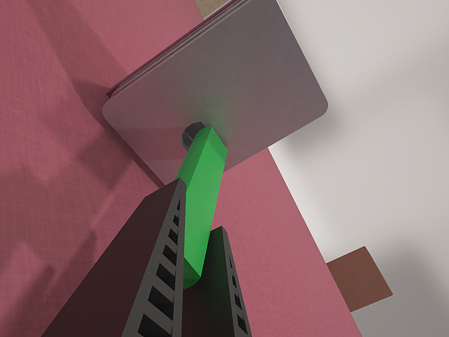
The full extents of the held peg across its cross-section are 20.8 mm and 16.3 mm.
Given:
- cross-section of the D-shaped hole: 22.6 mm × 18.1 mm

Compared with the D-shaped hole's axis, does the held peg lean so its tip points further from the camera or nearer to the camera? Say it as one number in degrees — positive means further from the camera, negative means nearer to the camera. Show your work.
Tip at (211, 143)
50 mm back along its center line: (197, 183)
If it were straight, that would be at (212, 191)
The difference has a component of 7.5 px nearer to the camera
At about 1.81 px/mm, that's 7.5 / 1.81 = 4.1 mm
Its back end leans asin(4.1 / 50) = 5° that way, so its tip points further from the camera
=> 5
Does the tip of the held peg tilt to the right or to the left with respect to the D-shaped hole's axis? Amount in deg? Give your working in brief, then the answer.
Tip at (211, 143)
50 mm back along its center line: (197, 183)
If it were straight, that would be at (212, 191)
The difference has a component of 14.5 px to the left
At about 2.18 px/mm, that's 14.5 / 2.18 = 6.7 mm
Its back end leans asin(6.7 / 50) = 8° that way, so its tip points to the right
=> 8 deg right
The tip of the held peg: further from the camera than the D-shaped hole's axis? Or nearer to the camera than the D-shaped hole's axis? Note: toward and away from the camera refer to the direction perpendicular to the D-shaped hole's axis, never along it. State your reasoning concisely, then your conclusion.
Tip at (211, 143), D-shaped hole at (200, 139)
Gap along the axis ≈ 1.8 mm
Pushed straight in, it lands at (211, 142)
Its miss has a component of 2.2 px further from the camera
Scale that way ≈ 1.52 px/mm
Offset = 2.2 / 1.52 = 1.4 mm
=> further
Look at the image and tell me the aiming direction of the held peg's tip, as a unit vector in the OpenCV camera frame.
[0.09, -0.43, 0.90]
